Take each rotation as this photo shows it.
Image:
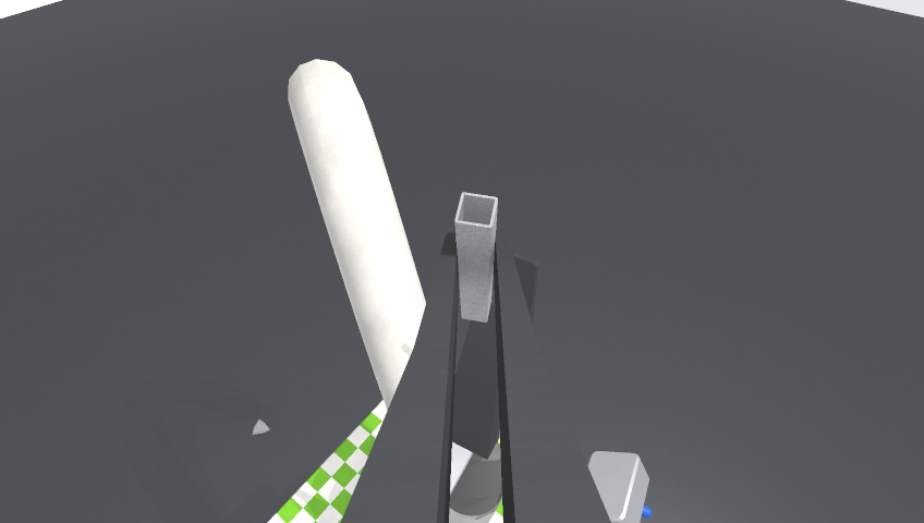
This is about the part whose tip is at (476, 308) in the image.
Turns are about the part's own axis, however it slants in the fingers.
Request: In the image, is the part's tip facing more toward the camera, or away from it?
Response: Away
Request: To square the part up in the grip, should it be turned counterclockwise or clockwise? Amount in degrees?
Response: Counterclockwise, 11°
